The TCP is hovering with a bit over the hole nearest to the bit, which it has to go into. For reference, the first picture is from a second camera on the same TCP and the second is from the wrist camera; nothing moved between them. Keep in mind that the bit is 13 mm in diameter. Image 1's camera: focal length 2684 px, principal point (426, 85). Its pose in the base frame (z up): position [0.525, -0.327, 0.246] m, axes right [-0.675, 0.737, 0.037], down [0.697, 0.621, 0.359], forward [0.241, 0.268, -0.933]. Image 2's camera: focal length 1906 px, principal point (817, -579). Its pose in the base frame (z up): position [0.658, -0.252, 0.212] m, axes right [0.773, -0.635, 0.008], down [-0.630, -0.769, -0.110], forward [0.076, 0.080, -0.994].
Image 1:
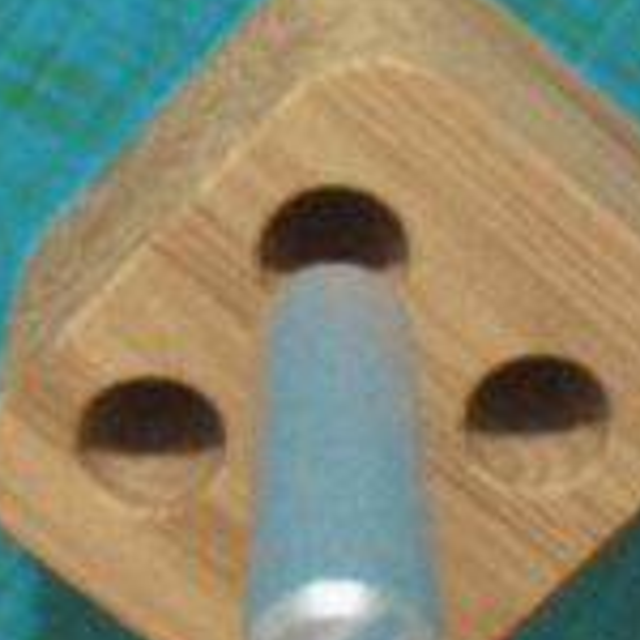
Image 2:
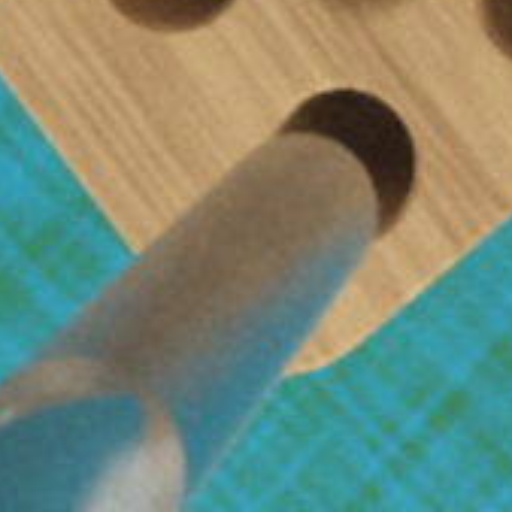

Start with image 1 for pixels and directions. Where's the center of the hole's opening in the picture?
(334, 260)

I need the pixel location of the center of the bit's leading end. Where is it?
(334, 329)

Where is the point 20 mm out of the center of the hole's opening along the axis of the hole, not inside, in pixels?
(335, 366)

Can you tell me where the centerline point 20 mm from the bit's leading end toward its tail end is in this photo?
(336, 449)

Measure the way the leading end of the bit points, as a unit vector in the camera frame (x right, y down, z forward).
[-0.04, -0.36, 0.93]

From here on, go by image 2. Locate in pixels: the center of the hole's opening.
(340, 166)

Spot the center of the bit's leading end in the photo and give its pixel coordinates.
(301, 211)

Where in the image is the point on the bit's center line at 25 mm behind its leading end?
(205, 321)

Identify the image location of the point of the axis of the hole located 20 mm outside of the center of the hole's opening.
(278, 237)

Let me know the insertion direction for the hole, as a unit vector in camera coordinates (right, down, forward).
[-0.01, 0.11, 0.99]

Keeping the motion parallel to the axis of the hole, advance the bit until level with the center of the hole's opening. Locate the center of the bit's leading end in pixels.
(341, 165)

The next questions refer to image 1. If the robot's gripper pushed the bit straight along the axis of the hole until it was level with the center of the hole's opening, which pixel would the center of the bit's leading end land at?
(333, 261)
